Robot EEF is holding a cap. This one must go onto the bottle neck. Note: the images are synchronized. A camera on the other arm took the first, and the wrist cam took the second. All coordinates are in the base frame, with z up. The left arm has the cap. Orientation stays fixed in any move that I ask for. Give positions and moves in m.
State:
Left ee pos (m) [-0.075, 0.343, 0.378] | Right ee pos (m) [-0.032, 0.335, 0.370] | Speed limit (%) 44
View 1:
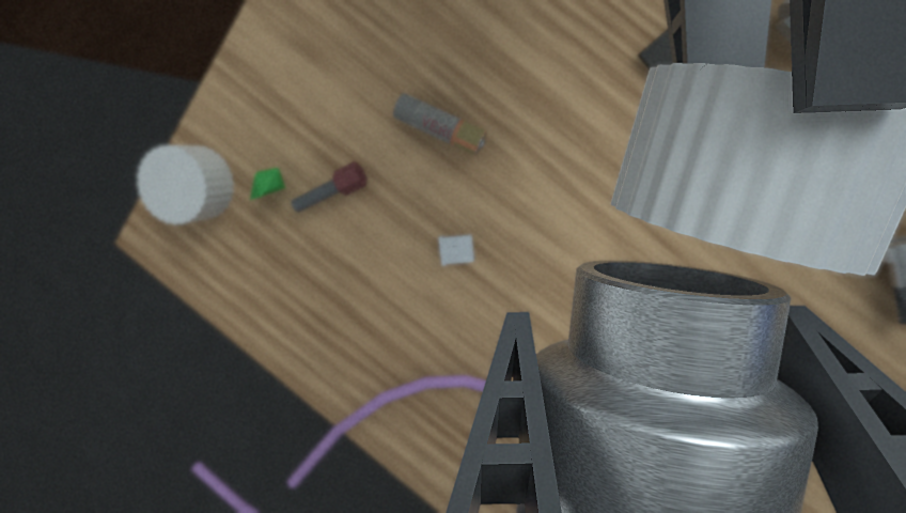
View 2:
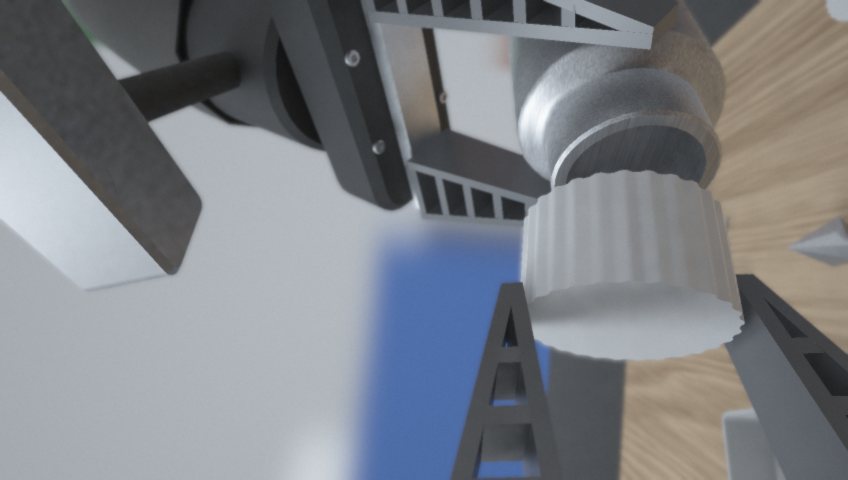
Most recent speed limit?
44%
